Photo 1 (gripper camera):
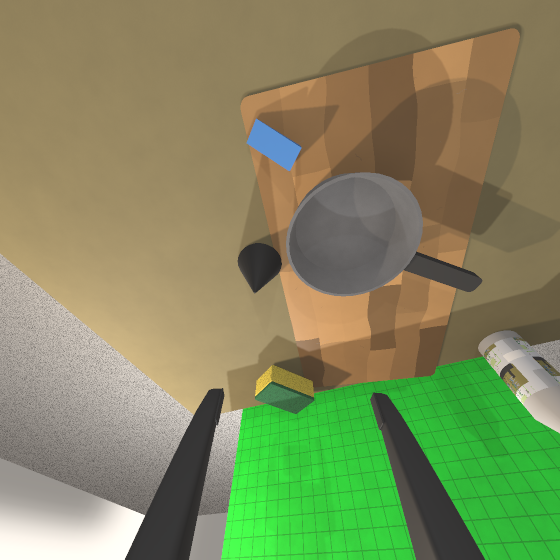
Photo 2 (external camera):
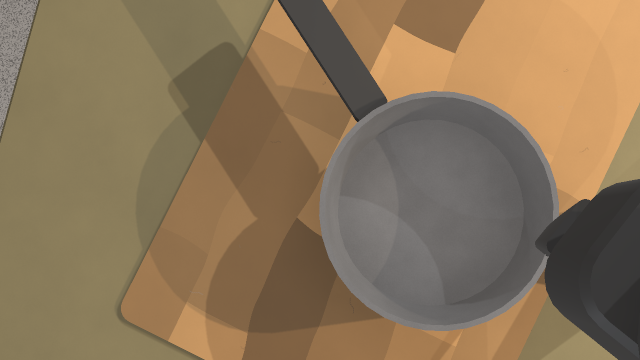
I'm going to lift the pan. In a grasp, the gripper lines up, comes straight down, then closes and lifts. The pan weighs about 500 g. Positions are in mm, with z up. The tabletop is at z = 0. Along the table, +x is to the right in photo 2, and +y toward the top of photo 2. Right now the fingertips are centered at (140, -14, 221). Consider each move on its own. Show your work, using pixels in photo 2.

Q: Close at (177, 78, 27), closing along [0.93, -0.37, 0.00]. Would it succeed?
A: Open fingertips: (520, 114) and (627, 156)
Their height above the table: 27 mm
Way in: clear.
Between the pads: nothing. They close 7 mm to the side of it.
Answer: No

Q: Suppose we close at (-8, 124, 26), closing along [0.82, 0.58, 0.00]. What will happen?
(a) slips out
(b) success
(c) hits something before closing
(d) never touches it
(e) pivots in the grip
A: Open fingertips: (233, 95) and (326, 31)
Their height above the table: 26 mm
Way in: a finger hits the pan at (324, 21).
Answer: c
